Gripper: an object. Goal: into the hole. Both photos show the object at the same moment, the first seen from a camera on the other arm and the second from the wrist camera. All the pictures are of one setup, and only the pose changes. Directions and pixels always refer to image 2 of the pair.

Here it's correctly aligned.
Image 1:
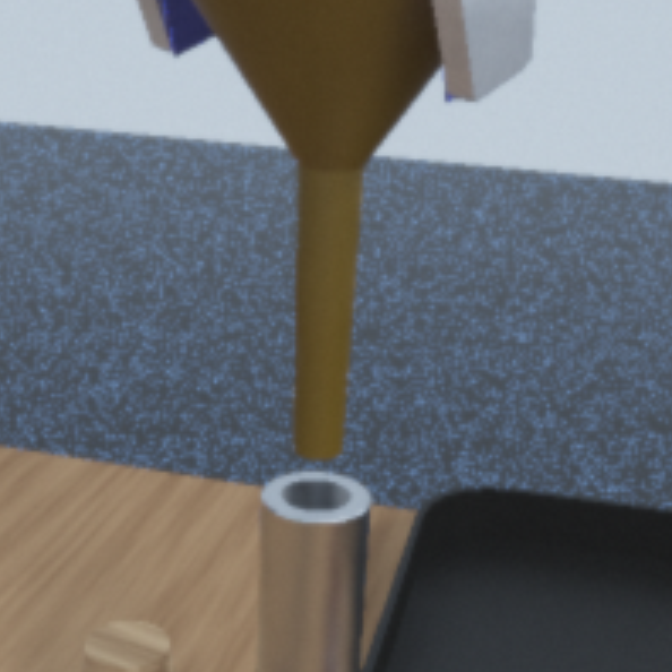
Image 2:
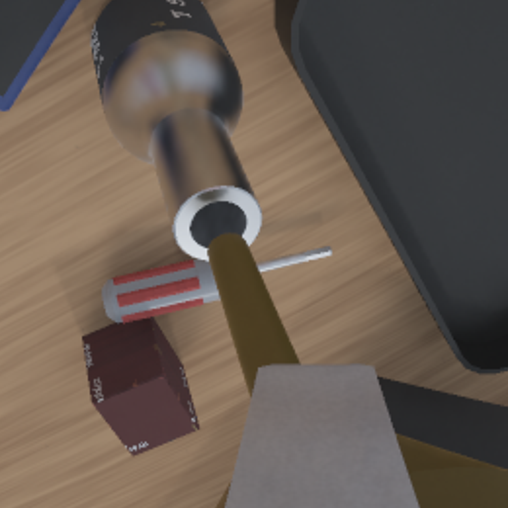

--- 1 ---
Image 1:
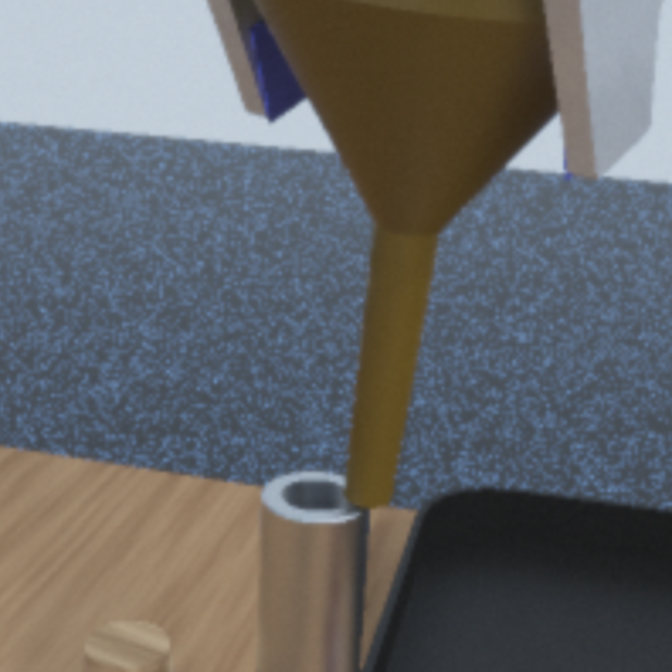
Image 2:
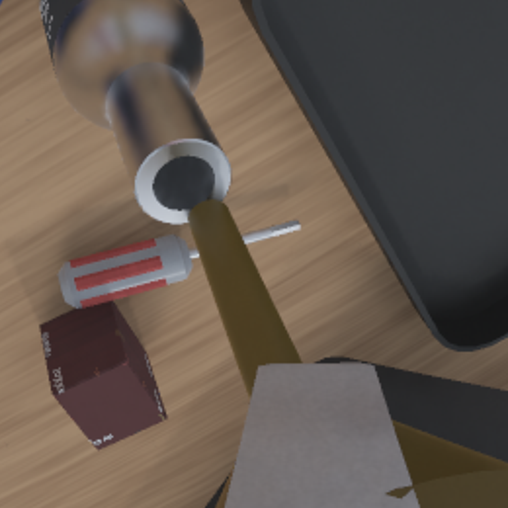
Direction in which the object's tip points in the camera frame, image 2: [-0.31, -0.57, 0.76]

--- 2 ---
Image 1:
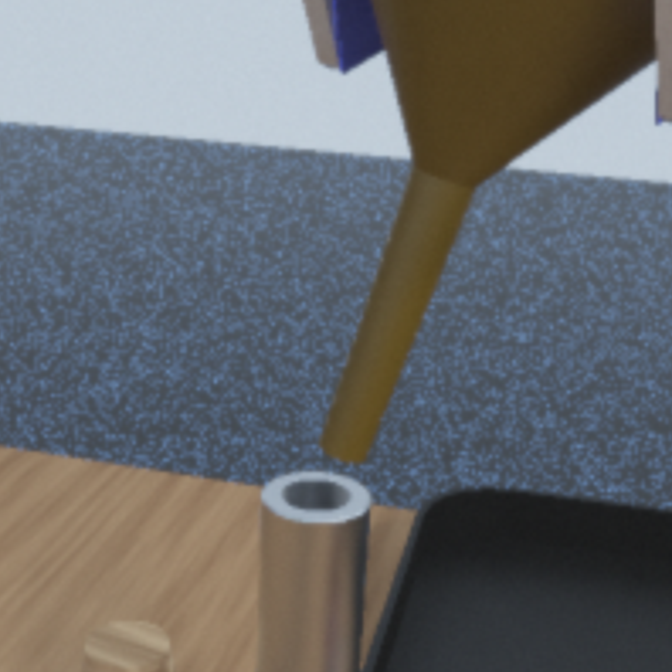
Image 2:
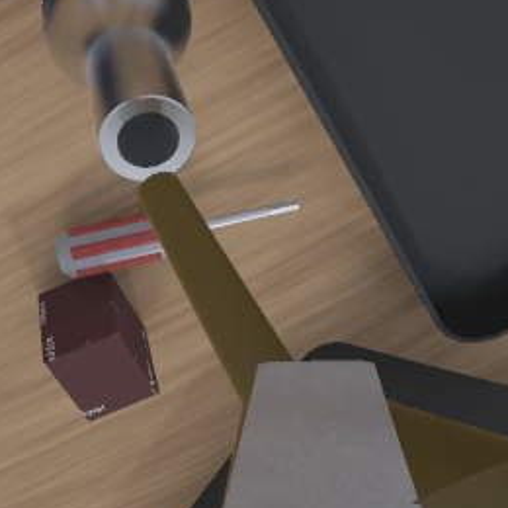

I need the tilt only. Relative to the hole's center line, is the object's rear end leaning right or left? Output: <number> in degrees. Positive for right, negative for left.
10
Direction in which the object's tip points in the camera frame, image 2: [-0.45, -0.61, 0.65]

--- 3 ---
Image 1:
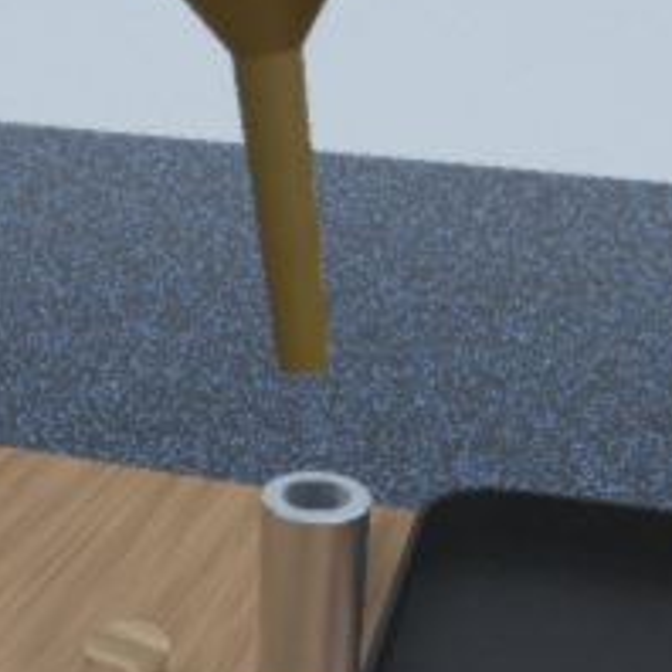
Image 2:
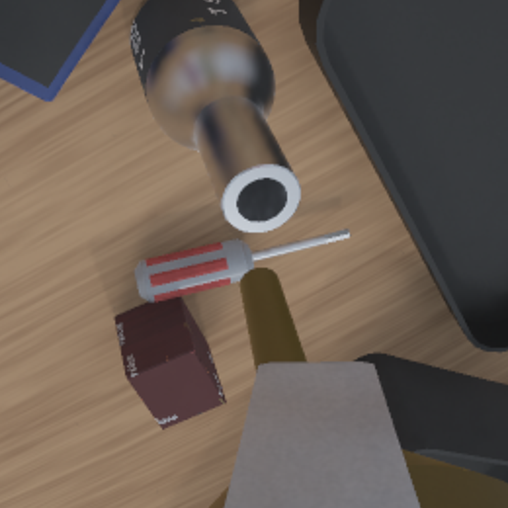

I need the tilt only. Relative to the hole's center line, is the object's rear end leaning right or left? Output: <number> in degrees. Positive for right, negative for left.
-4
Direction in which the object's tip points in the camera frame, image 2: [-0.16, -0.42, 0.89]

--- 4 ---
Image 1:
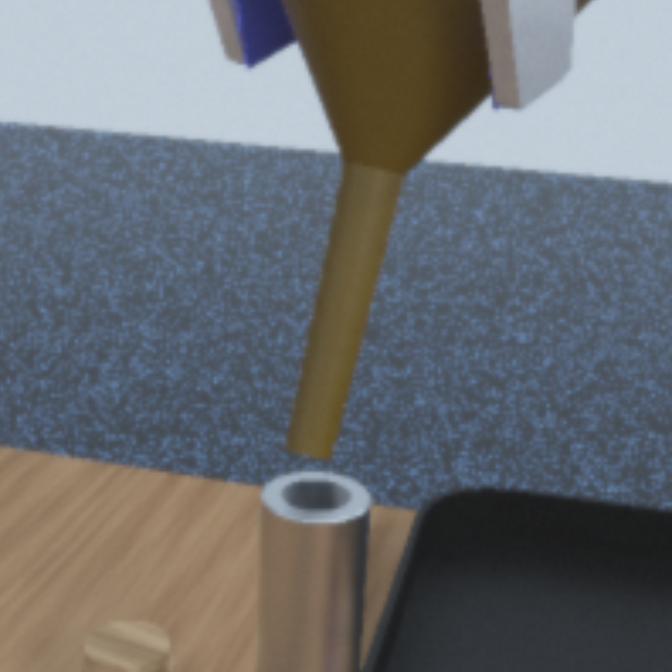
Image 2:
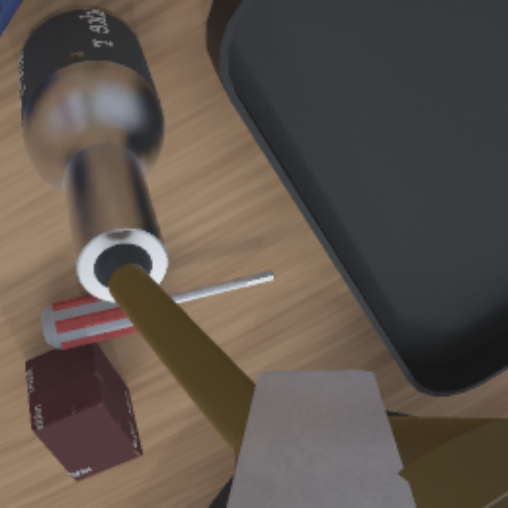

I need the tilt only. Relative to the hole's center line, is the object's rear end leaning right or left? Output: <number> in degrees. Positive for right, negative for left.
18
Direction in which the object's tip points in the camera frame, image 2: [-0.56, -0.41, 0.72]
